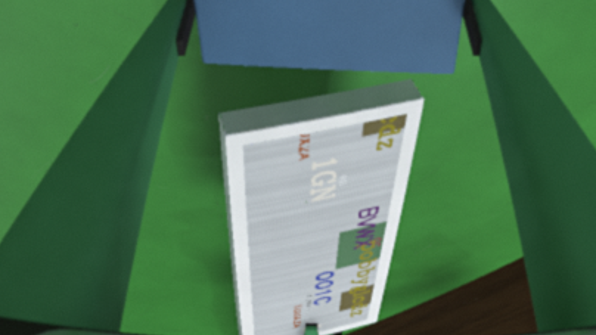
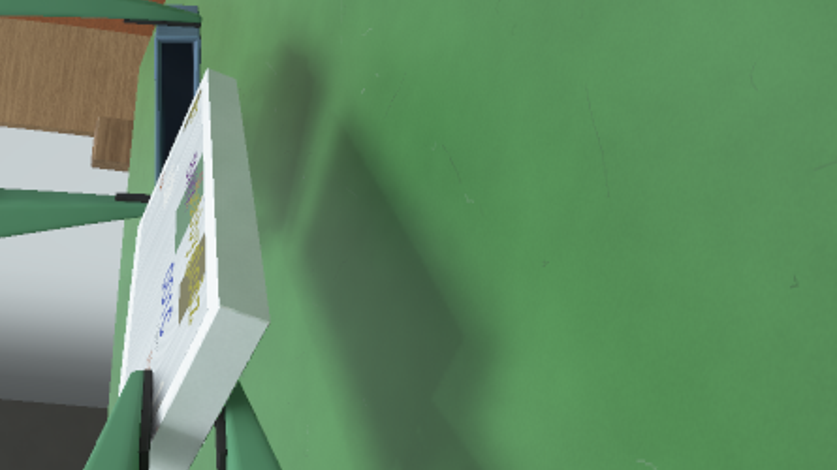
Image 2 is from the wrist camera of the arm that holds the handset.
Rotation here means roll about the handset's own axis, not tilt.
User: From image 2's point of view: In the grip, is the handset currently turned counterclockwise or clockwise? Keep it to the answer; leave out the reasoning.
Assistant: clockwise
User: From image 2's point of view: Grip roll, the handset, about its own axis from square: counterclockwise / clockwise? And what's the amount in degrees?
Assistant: clockwise, 22°
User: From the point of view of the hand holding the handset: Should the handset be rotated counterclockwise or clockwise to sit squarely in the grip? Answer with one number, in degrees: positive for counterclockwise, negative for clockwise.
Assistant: +22
